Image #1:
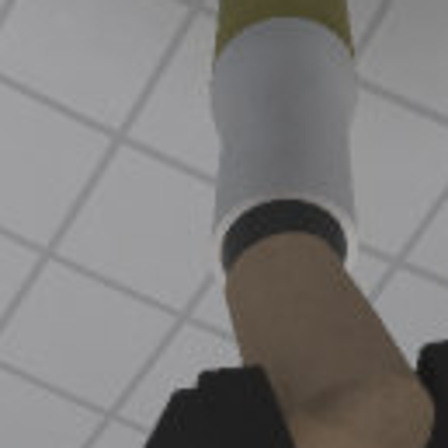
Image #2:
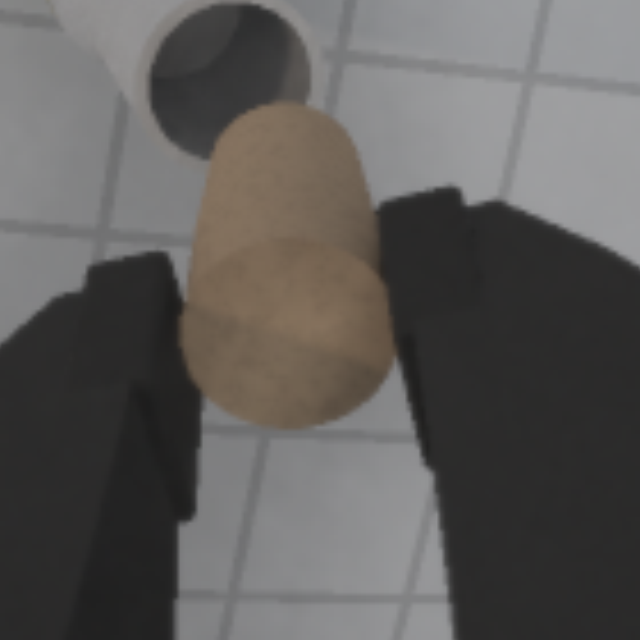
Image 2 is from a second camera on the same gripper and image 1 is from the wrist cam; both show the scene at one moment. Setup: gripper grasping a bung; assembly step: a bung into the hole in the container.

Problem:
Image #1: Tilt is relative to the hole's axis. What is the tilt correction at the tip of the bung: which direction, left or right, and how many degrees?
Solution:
Right, 15°
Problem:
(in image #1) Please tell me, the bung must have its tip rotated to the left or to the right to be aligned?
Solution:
To the right.
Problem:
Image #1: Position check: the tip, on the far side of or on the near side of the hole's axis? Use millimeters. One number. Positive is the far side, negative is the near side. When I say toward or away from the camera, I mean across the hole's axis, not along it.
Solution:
-4.6
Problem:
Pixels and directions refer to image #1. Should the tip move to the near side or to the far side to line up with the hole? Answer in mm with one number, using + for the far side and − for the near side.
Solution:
4.6
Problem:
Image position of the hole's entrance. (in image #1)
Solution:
(283, 252)
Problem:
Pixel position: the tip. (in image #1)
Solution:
(281, 281)
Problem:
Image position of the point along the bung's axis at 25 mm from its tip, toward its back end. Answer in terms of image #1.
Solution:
(344, 416)
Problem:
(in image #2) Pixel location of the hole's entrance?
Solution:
(230, 83)
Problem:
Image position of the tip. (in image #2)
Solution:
(285, 172)
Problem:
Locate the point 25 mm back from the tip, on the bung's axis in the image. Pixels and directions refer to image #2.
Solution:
(289, 312)
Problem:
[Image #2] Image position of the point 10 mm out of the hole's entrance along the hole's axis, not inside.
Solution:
(256, 115)
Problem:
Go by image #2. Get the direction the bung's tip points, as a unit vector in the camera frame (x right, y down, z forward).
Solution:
[0.01, -0.33, 0.95]
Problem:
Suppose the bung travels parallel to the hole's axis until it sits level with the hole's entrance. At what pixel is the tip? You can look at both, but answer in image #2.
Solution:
(248, 125)
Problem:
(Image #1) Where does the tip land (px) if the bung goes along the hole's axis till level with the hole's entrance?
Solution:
(282, 221)
